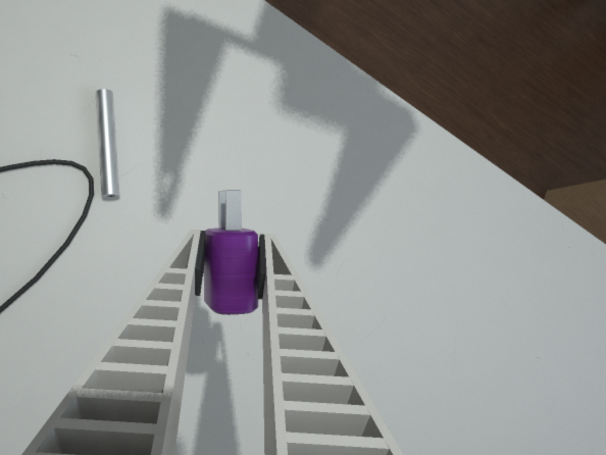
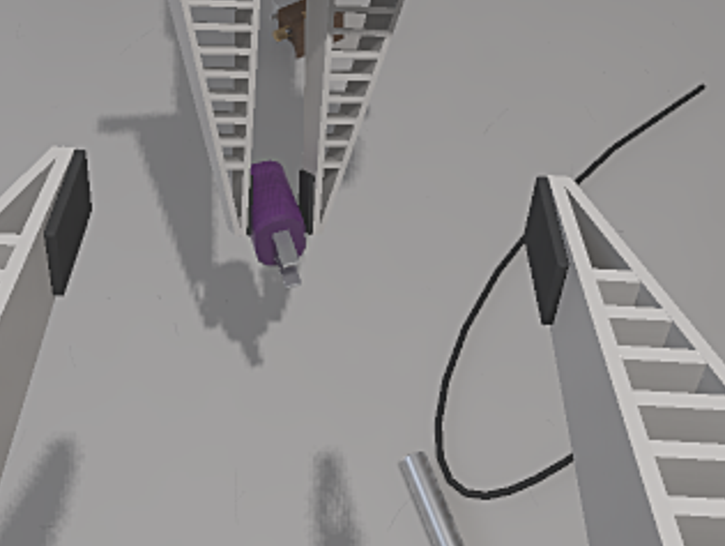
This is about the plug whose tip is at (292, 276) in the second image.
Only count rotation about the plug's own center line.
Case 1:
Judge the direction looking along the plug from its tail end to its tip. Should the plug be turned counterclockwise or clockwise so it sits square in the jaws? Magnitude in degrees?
counterclockwise, 15°
